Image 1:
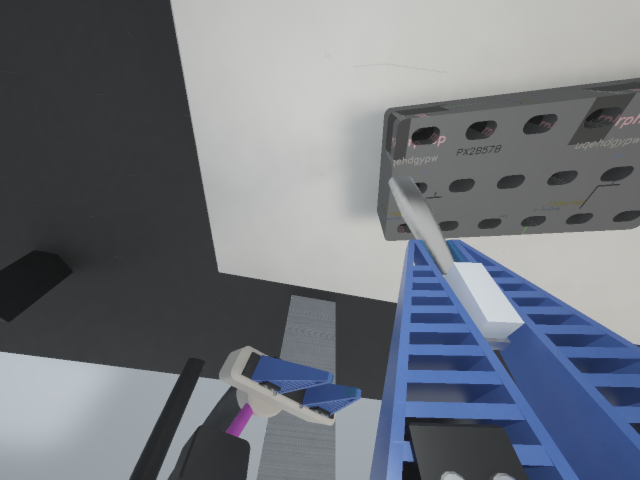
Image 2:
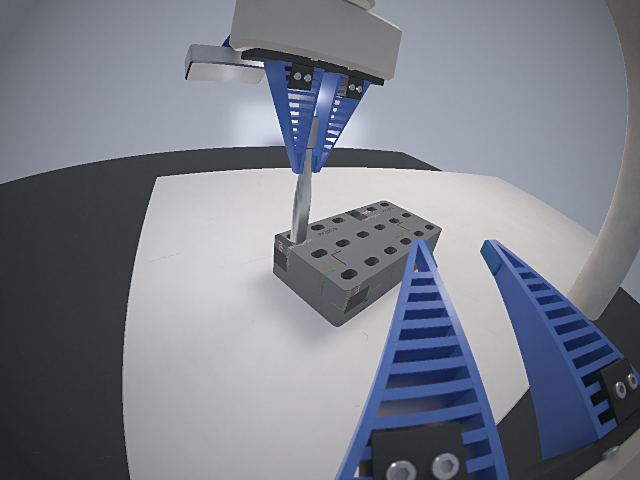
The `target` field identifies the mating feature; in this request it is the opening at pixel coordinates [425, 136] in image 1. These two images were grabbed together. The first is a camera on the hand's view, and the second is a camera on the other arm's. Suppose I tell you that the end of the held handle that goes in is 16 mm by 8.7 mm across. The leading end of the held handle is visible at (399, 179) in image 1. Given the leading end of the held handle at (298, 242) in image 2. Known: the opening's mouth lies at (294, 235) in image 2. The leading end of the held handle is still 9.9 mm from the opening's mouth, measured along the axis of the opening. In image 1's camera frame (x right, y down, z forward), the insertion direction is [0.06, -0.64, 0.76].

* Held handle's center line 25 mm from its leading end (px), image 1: (408, 197)
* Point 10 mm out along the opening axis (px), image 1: (430, 140)
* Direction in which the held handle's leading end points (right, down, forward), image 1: [0.06, -0.65, 0.76]
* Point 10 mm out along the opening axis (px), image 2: (294, 227)
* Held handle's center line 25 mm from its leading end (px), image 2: (300, 218)
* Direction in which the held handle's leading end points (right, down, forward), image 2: [-0.13, 0.84, 0.52]
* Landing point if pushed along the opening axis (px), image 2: (297, 251)
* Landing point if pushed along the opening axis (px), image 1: (395, 173)

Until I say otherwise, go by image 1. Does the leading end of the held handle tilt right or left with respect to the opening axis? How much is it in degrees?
0°

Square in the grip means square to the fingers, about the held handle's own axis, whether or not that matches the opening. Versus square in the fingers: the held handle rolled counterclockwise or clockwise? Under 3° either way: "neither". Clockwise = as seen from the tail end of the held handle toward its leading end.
neither

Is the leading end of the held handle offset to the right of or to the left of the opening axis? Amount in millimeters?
13.1 mm left

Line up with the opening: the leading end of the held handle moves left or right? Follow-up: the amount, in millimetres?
13.1 mm right

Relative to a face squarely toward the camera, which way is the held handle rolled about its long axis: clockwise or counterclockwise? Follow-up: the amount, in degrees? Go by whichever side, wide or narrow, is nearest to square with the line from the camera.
36° clockwise

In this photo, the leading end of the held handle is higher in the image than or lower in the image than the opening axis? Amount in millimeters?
25.7 mm lower

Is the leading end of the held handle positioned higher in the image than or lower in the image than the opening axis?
Lower

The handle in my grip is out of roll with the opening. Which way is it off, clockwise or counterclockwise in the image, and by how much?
Clockwise, by 5°.

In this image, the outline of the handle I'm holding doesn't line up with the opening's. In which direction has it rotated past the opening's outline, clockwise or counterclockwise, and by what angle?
Clockwise, 5°.

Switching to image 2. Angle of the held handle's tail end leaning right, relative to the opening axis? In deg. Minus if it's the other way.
0

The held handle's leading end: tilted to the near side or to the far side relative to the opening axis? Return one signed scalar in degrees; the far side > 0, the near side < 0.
1
